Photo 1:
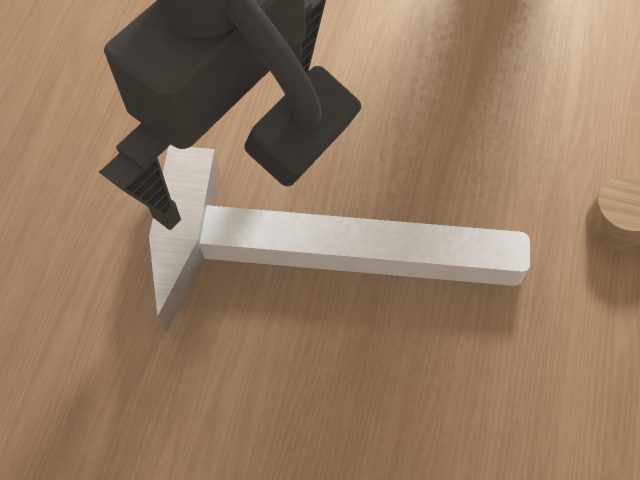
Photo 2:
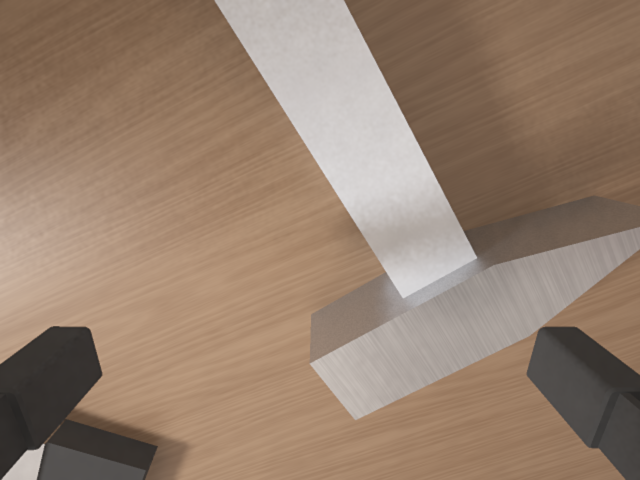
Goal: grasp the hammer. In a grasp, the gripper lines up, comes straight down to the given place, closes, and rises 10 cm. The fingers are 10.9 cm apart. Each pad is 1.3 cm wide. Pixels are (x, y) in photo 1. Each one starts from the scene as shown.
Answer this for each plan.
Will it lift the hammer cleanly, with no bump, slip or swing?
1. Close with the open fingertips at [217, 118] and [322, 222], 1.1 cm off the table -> No
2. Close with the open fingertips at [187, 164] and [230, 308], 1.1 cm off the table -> No
